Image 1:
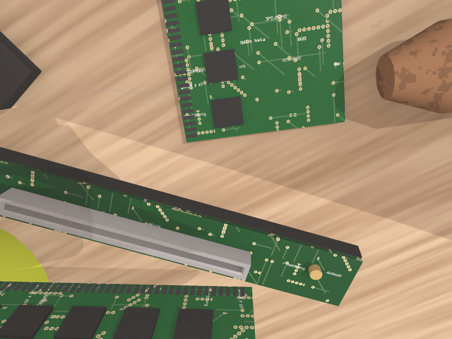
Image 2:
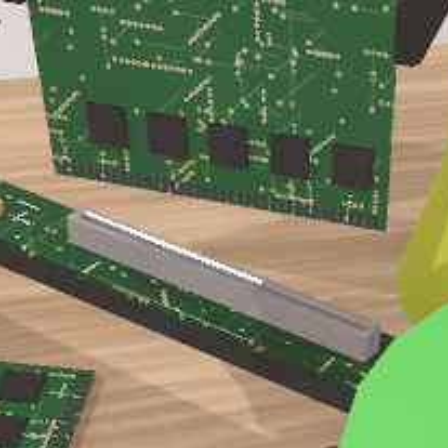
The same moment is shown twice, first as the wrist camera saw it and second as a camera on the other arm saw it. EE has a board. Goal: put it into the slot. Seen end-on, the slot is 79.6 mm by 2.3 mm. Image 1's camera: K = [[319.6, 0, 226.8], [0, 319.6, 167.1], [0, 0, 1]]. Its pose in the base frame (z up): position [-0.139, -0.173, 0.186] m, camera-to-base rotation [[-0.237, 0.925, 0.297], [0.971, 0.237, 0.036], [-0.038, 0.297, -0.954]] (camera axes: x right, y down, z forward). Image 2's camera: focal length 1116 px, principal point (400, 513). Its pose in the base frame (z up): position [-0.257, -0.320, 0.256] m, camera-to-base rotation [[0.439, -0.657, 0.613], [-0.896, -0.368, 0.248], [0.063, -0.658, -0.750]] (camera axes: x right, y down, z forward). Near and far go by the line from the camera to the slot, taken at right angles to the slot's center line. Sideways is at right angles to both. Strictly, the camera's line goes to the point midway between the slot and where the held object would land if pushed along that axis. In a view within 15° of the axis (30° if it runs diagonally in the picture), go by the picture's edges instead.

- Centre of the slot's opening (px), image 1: (124, 239)
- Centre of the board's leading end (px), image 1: (116, 285)
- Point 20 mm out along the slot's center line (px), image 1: (98, 283)
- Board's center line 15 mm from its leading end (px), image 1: (95, 327)
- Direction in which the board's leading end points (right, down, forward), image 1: [0.03, -0.35, 0.93]
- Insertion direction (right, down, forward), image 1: [0.06, -0.37, 0.93]
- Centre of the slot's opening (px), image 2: (218, 268)
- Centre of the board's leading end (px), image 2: (218, 201)
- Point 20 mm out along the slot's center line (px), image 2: (217, 190)
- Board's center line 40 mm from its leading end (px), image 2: (208, 24)
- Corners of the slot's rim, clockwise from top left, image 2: (82, 217), (88, 213), (364, 323), (359, 328)
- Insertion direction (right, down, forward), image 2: [-0.10, 0.71, 0.70]
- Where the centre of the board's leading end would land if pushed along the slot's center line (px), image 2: (219, 253)
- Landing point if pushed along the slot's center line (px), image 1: (132, 255)
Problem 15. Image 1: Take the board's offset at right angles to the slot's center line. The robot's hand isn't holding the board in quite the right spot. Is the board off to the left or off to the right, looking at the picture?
It's off to the right.
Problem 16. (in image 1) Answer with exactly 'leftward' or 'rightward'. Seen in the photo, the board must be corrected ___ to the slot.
leftward
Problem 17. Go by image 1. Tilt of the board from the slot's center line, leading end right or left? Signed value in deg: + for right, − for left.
-1
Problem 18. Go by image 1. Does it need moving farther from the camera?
No.
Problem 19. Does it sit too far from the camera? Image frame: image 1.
Yes.
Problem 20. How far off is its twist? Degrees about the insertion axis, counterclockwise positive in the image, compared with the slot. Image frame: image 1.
+15
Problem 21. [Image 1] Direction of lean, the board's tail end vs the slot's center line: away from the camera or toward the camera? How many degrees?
Toward, 2°
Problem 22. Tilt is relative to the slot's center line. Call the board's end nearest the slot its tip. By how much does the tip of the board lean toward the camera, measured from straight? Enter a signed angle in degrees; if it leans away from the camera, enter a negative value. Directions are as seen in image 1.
-2°
